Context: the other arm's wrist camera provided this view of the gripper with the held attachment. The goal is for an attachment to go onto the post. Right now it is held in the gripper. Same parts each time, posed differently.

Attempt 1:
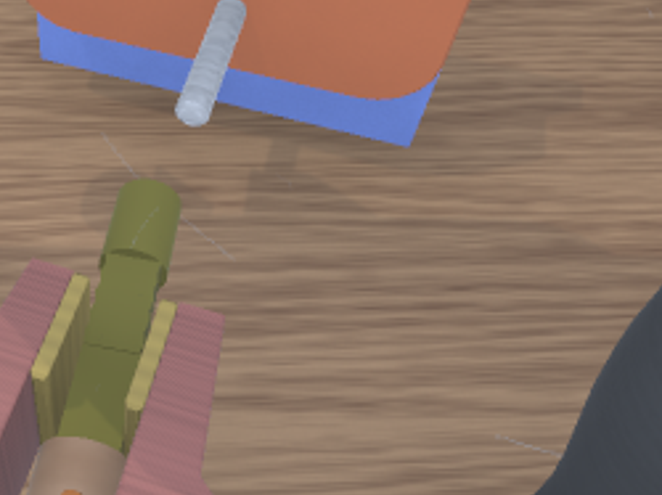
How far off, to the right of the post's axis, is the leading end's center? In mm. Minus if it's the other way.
-1.2

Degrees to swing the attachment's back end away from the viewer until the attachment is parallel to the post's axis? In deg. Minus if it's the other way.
+6

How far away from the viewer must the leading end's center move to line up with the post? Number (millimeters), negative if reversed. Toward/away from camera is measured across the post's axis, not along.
-5.3

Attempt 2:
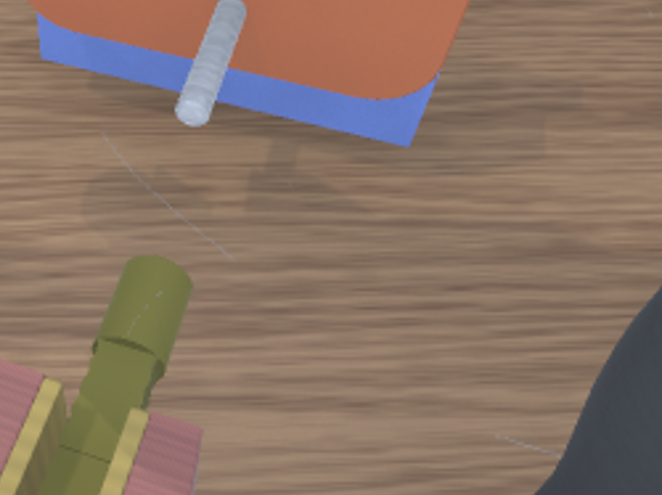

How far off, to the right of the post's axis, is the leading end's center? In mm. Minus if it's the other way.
+3.7

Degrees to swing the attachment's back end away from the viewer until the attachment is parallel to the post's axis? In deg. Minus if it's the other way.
+4

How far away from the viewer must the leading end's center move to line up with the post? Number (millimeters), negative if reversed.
-2.1

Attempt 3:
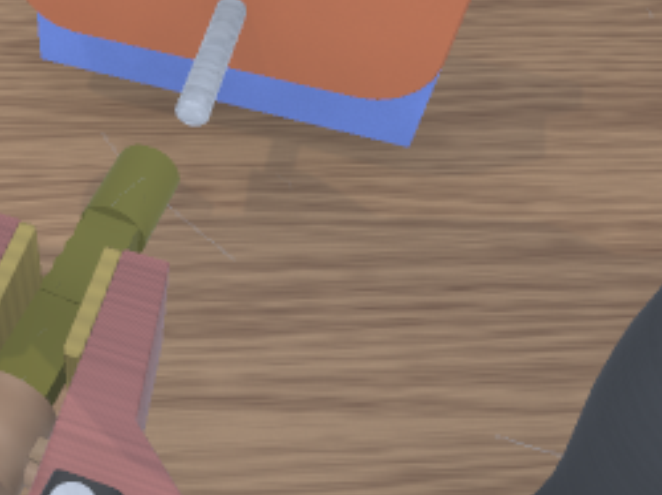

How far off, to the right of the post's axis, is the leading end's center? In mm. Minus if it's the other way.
-2.9

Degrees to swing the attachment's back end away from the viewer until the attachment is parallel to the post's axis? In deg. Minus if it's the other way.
+5

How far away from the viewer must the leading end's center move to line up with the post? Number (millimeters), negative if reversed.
-0.8

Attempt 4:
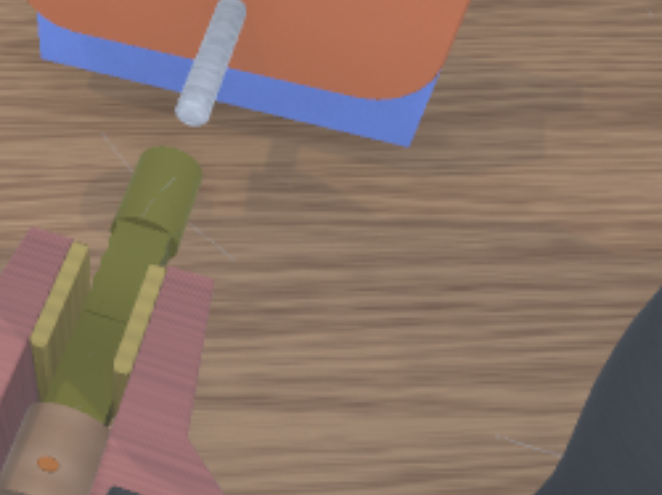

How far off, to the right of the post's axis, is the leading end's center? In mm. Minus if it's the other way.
0.0

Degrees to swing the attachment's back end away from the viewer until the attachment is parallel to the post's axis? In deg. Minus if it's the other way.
0

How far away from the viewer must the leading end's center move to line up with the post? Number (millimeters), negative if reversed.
0.0

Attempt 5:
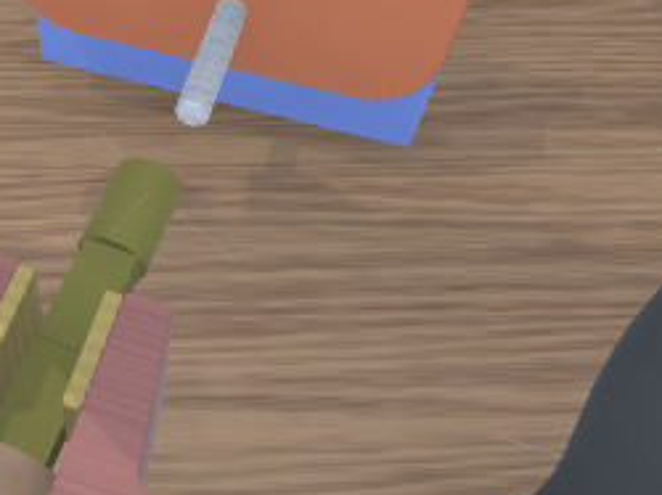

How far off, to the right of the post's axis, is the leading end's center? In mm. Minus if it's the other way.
-2.2

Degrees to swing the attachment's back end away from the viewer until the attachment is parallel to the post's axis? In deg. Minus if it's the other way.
-5

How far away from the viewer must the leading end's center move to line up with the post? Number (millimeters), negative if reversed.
+3.8

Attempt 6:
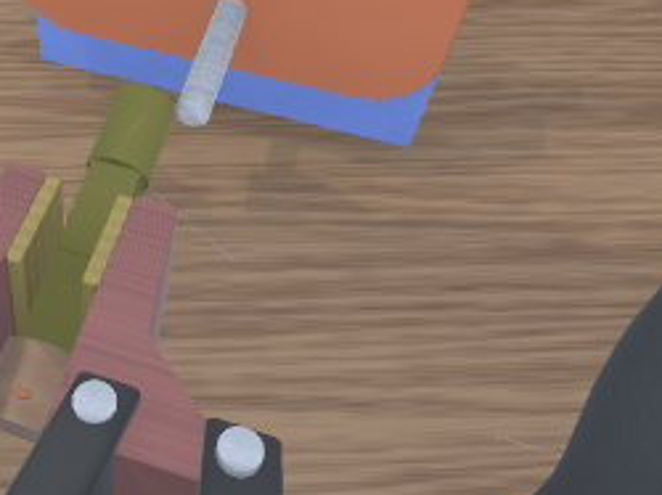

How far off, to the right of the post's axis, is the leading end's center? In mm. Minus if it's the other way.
-7.2

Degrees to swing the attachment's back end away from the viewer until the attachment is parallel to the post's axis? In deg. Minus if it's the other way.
-11

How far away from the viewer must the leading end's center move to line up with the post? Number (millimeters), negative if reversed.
+1.0

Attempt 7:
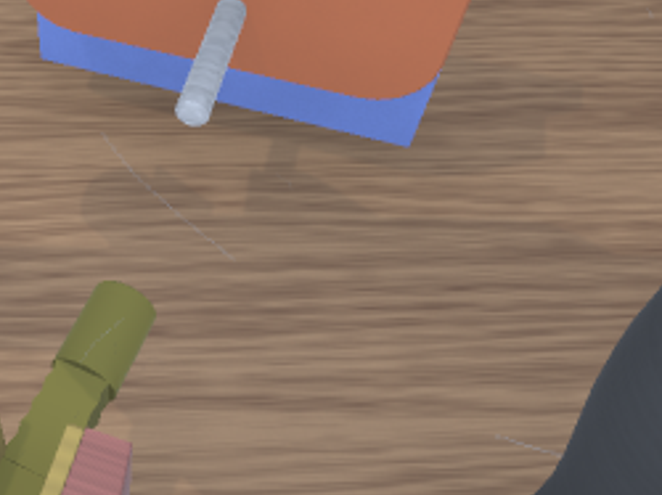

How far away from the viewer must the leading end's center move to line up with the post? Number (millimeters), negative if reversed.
-10.2

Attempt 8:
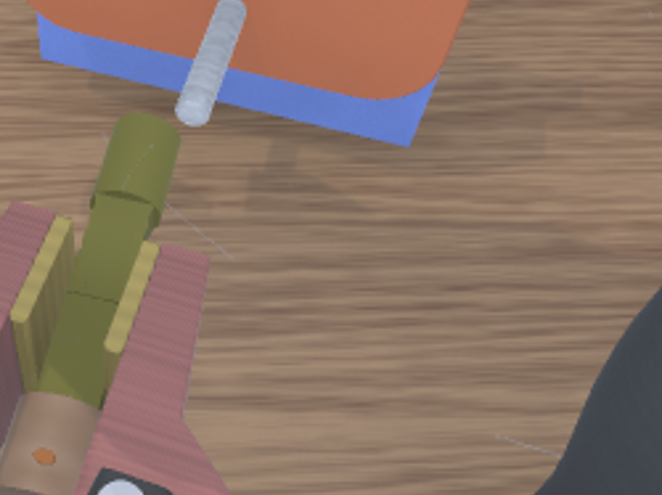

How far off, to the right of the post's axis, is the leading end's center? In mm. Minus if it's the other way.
-4.9

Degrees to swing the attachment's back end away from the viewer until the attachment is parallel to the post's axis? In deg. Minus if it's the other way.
-3

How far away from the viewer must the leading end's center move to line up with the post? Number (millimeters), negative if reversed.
+5.6
